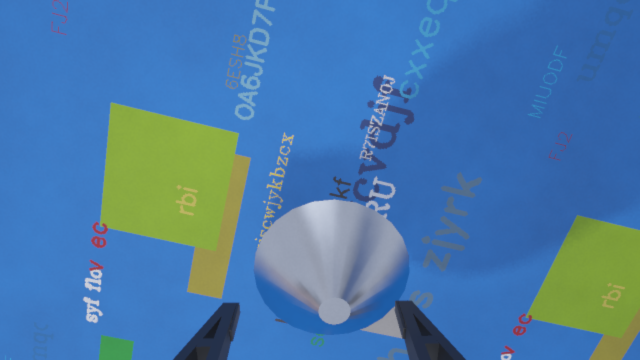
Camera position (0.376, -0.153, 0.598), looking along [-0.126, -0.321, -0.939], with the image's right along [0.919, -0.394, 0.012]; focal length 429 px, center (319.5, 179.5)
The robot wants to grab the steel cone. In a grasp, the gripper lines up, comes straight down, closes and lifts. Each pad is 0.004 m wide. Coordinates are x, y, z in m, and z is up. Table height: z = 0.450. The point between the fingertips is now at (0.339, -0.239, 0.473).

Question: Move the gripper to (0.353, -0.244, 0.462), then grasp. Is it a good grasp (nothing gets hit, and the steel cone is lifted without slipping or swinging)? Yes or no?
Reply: No

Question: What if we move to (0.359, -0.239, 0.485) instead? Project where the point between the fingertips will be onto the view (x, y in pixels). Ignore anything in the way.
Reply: (376, 310)
